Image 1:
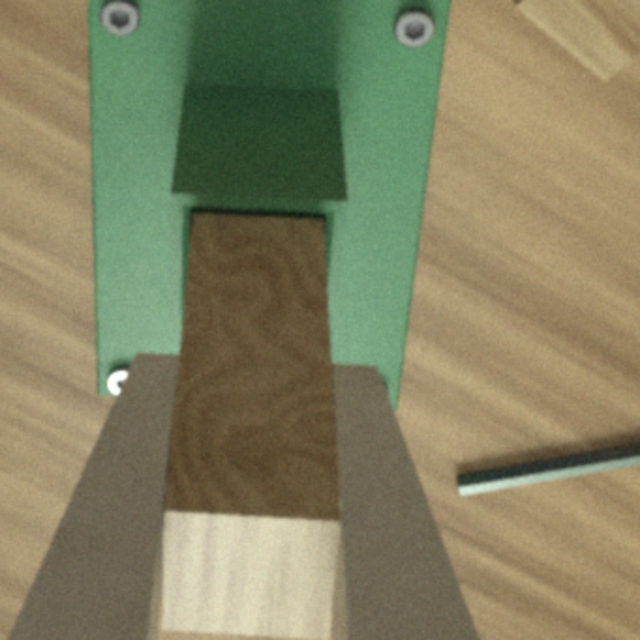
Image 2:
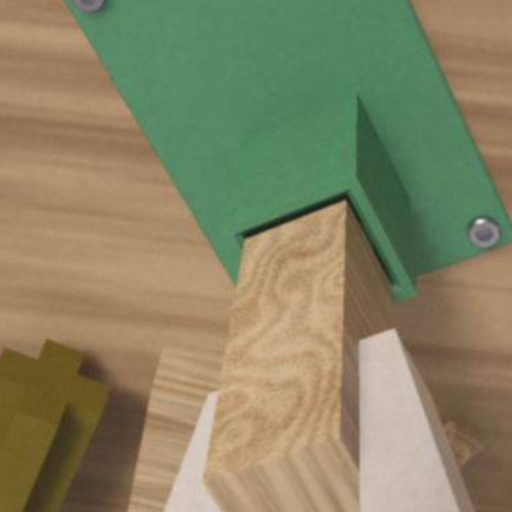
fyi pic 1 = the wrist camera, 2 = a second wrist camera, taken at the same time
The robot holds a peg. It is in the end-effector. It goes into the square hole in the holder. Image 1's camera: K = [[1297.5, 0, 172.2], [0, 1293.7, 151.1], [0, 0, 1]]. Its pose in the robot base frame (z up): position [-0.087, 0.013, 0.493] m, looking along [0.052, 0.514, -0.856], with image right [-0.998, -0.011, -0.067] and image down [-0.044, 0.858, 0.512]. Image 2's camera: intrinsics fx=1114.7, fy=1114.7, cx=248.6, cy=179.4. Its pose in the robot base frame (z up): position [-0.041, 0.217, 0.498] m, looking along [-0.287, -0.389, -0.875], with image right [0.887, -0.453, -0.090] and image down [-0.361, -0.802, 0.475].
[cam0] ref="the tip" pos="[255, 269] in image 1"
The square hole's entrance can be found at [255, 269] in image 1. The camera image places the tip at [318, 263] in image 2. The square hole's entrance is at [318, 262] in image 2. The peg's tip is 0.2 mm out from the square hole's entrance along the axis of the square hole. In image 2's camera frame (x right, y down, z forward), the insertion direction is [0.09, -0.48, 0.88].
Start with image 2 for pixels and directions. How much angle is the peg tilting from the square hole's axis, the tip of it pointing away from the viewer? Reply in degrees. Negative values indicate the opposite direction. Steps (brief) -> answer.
Tip at [318, 263]
50 mm back along its center line: [305, 471]
If it were straight, that would be at [305, 470]
The difference has a component of 0.8 px away from the viewer
At about 5.76 px/mm, that's 0.8 / 5.76 = 0.1 mm
Its back end leans asin(0.1 / 50) = 0° that way
=> 0
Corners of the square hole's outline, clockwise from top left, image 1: [189, 210], [327, 216], [317, 325], [187, 318]
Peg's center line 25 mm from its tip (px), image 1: [252, 381]
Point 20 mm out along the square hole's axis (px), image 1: [253, 356]
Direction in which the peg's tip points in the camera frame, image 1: [0.07, -0.51, 0.86]
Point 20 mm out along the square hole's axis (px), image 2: [314, 332]
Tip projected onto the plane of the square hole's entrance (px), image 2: [318, 263]
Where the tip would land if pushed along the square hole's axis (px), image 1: [255, 268]
